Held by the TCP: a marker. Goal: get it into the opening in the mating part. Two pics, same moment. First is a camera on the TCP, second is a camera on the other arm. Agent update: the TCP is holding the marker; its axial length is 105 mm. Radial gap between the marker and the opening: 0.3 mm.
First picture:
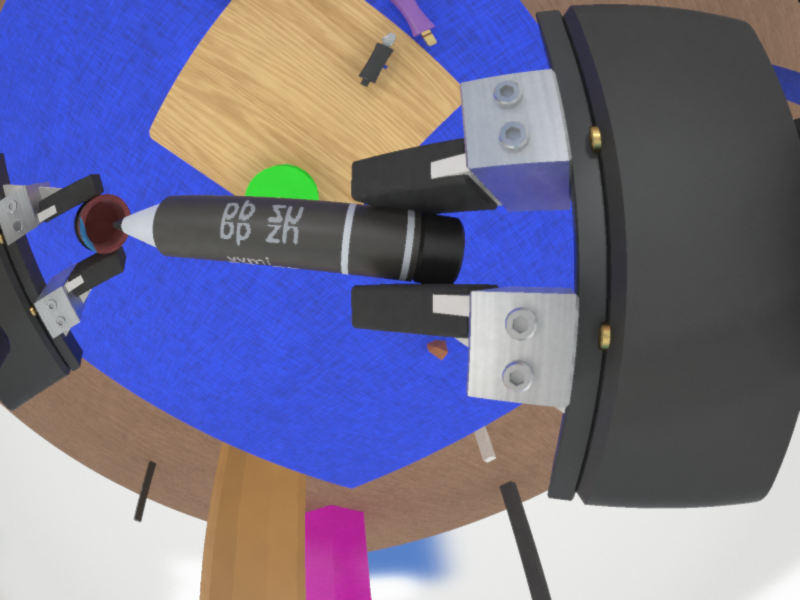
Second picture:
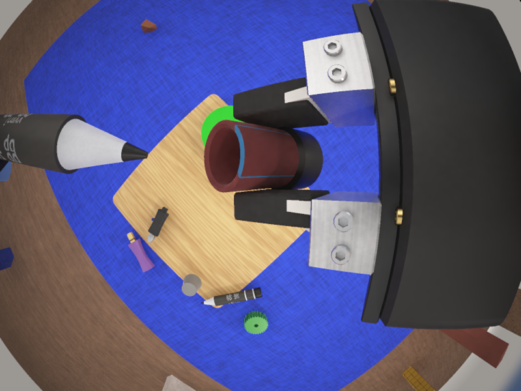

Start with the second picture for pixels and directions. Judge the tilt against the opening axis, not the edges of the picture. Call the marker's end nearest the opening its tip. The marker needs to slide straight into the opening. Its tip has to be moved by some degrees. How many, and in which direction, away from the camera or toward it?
32 degrees, away from the camera.
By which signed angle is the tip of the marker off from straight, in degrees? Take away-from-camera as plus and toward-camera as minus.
-32°
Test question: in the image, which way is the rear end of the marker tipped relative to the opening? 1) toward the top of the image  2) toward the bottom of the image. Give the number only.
1
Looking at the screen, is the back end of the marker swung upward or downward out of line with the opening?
upward
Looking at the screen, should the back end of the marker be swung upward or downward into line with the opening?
downward
